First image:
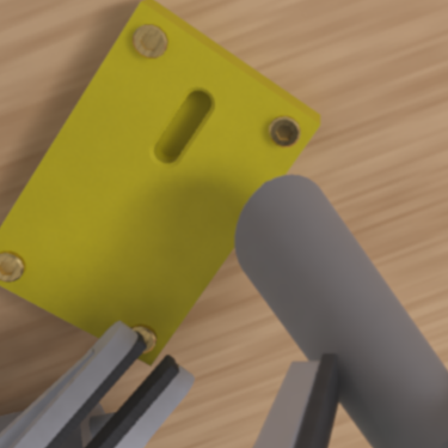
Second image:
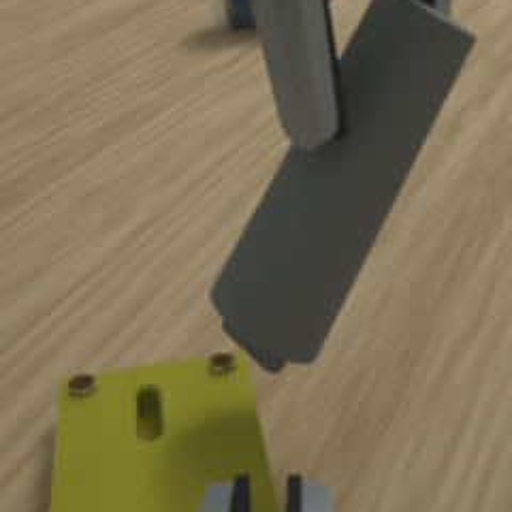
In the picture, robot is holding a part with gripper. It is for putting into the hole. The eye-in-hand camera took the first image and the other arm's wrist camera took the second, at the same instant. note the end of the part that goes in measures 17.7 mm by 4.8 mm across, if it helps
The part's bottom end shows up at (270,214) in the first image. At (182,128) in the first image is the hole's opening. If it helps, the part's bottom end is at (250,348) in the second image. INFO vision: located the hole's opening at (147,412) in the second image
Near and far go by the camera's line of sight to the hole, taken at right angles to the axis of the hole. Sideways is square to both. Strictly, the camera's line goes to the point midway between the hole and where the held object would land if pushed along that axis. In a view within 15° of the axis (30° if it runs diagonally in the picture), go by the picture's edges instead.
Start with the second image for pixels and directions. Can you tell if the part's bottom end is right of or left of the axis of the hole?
right

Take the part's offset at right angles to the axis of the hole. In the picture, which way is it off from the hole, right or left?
right

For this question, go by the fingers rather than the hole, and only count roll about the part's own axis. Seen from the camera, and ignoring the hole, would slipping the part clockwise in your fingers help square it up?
No

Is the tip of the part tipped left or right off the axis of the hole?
left

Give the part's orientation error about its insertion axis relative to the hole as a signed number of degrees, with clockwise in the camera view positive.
-37°

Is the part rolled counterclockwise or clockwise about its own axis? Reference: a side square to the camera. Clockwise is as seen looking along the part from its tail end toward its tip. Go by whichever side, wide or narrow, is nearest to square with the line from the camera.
clockwise

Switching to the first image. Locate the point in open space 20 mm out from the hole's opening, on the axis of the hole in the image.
(166,152)

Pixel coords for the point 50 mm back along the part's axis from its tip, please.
(385,375)

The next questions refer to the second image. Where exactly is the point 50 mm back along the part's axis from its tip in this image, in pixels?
(364,131)

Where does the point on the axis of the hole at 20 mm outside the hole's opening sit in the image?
(130,336)

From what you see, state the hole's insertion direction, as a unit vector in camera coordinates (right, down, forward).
[0.05, 0.78, 0.62]

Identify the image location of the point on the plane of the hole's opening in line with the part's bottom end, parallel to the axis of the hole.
(256,398)

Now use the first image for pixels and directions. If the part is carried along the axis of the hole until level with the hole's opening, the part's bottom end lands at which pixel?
(273,194)
